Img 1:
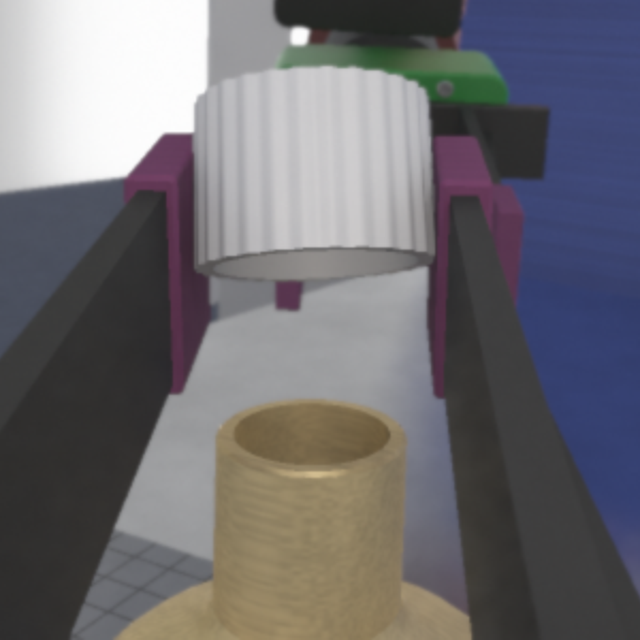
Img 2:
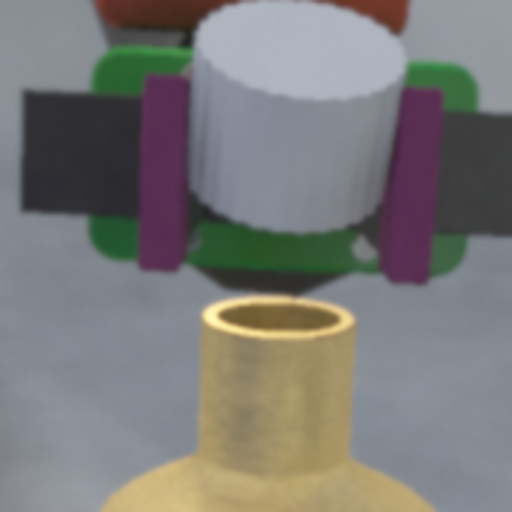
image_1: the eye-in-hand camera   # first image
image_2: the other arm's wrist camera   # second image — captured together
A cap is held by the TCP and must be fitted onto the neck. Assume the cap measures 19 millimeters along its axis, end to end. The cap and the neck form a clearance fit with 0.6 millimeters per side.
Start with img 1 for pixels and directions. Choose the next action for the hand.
Tilt the cap's tail end 4 degrees to the right and 21 degrees nearer to the camera, pivoting on its lower end. Then guide it straight on.
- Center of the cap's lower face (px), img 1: [317, 265]
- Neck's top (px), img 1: [312, 432]
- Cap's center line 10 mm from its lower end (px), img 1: [314, 176]
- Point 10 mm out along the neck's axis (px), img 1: [314, 344]
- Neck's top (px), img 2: [278, 316]
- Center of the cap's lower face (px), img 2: [284, 177]
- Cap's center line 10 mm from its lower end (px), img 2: [293, 109]
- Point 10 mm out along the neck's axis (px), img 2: [281, 244]
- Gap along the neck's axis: 18.9 mm
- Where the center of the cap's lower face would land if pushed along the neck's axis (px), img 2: [278, 316]
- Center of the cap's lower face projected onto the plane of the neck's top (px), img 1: [312, 432]
